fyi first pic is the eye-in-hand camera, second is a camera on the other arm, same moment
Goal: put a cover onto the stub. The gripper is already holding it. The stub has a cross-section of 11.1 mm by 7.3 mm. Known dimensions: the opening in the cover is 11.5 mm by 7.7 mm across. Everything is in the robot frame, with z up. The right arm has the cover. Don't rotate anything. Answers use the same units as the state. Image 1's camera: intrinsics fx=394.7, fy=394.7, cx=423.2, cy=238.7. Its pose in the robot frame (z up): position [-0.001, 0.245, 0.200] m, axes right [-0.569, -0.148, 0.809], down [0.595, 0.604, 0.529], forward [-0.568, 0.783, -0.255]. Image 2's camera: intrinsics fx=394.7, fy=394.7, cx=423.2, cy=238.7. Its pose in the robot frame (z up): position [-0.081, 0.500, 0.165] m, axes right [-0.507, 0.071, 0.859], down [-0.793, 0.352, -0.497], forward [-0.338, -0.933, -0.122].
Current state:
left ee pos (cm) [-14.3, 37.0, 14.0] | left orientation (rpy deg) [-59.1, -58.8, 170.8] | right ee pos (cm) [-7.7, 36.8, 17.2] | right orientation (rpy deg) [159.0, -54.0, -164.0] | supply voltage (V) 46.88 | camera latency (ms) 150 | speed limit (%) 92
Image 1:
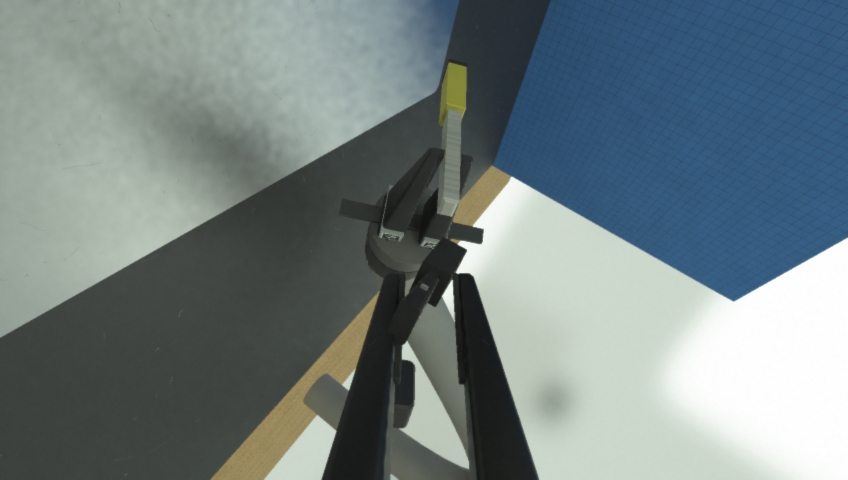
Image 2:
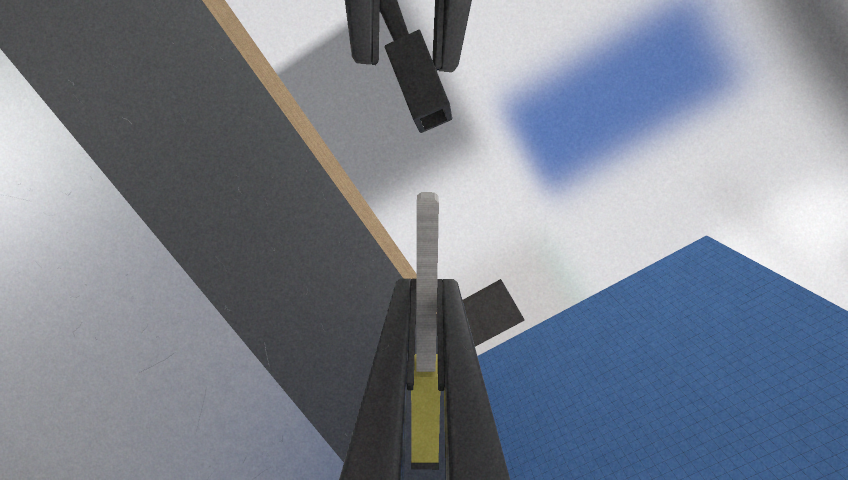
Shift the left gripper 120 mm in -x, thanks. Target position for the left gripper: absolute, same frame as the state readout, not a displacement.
[-26.3, 37.0, 14.0]
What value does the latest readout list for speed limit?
92%
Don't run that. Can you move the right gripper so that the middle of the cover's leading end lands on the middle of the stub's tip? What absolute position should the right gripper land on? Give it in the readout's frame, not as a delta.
[-9.7, 36.5, 15.8]
